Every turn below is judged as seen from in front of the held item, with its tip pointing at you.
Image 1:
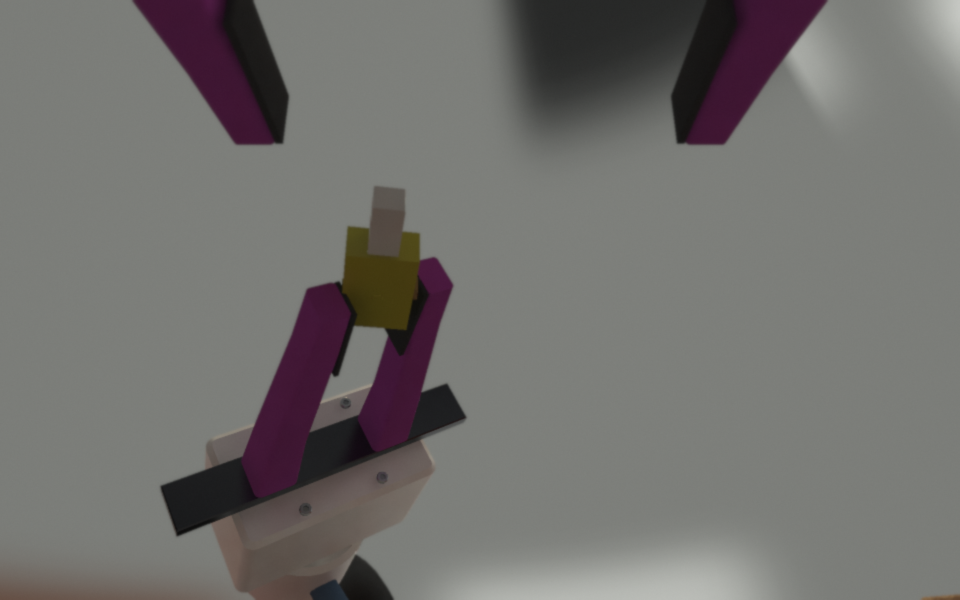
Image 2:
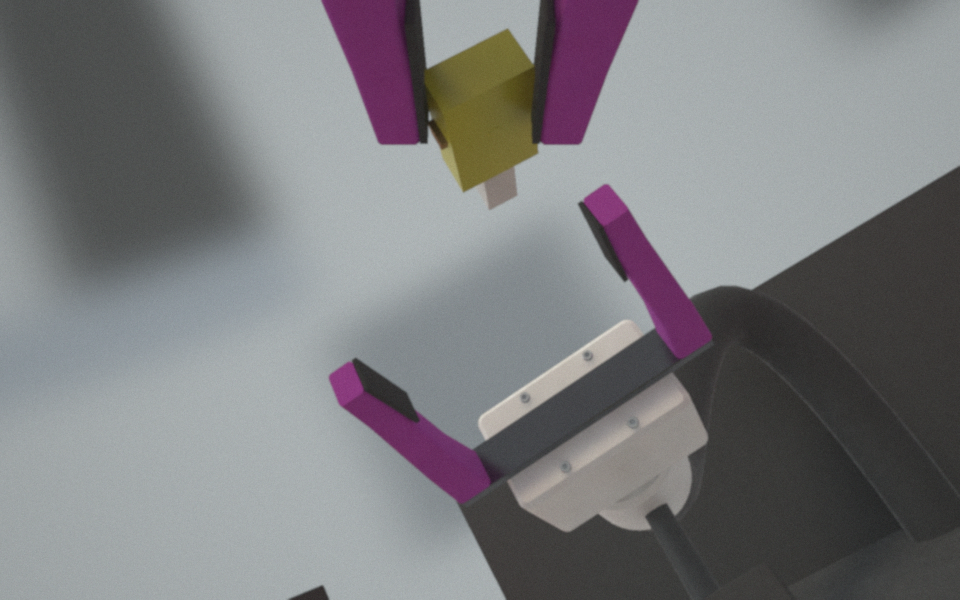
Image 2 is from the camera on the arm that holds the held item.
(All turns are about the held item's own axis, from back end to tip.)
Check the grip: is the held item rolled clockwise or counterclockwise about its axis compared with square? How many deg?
Clockwise, 28°
